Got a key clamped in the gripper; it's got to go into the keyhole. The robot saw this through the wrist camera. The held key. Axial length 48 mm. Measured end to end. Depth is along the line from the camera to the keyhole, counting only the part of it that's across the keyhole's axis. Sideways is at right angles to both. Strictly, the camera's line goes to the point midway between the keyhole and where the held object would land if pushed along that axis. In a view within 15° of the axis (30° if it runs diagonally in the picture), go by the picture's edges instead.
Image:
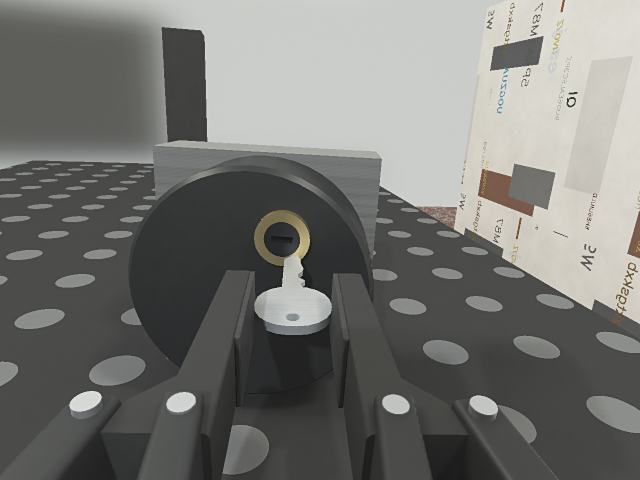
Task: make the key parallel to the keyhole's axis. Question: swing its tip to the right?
yes

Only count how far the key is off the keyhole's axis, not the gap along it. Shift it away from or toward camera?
Toward

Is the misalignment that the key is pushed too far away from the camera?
Yes

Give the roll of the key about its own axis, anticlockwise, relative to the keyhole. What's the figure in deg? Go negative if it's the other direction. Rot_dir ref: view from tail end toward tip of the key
0

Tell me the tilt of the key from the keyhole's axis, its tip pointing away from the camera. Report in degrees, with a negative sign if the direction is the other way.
-2

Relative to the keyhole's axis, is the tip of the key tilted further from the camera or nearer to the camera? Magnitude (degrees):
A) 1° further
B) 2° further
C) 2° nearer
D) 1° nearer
C
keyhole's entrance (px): [281, 239]
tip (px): [294, 258]
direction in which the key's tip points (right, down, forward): [-0.04, -0.37, 0.93]
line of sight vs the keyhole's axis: 19°
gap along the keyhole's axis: 0.3 mm
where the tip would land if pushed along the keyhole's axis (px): [294, 258]
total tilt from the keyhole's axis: 7°
